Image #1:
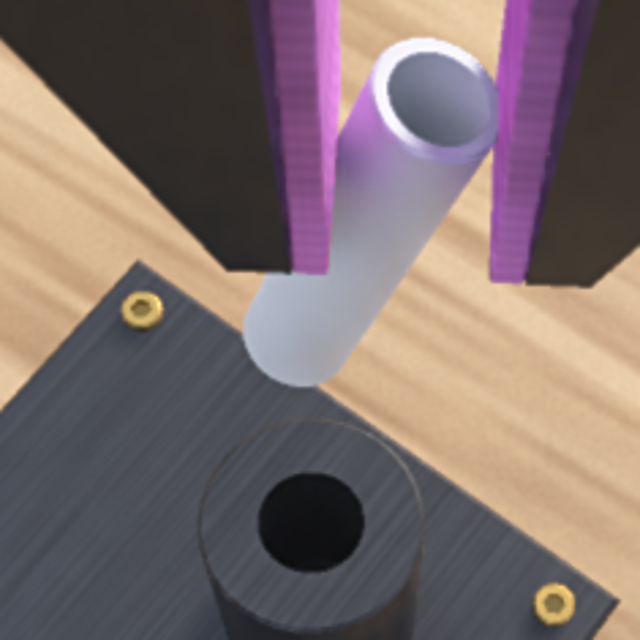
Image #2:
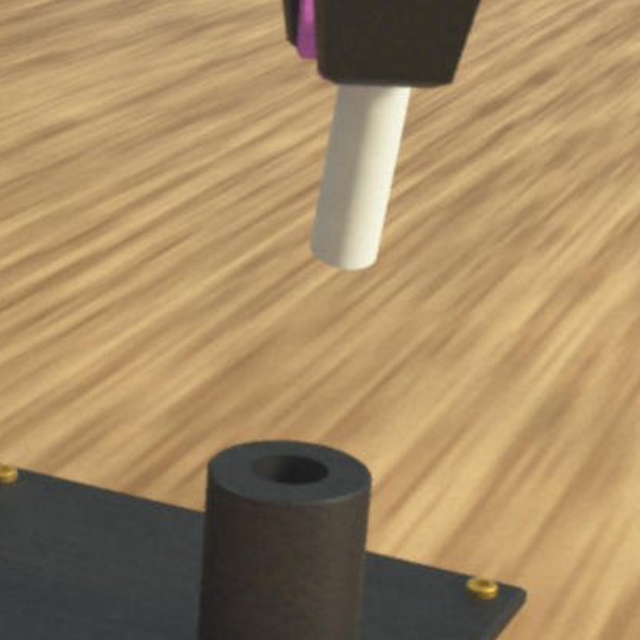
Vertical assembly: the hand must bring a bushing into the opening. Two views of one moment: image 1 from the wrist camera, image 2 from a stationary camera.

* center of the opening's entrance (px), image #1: [311, 522]
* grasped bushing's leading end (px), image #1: [296, 336]
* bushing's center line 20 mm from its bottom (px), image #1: [376, 202]
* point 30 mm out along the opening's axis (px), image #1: [296, 386]
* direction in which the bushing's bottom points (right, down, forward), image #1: [-0.31, 0.30, 0.90]
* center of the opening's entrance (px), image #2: [290, 469]
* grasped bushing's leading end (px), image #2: [342, 250]
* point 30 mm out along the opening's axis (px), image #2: [307, 242]
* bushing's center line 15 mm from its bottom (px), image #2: [362, 145]
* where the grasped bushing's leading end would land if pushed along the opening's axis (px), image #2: [325, 467]
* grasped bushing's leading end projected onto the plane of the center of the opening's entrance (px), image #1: [310, 475]
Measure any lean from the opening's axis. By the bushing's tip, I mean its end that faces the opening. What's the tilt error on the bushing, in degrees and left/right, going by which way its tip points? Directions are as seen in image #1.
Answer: 17° left
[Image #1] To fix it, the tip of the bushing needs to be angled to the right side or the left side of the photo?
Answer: It needs to be angled to the right side.
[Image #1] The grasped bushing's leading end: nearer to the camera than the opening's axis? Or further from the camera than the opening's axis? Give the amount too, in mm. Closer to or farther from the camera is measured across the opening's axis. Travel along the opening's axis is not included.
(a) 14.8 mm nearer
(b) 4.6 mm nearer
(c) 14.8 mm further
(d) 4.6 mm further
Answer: d
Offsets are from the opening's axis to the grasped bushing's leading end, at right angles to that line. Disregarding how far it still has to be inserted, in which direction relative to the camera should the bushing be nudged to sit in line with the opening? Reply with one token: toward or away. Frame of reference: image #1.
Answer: toward
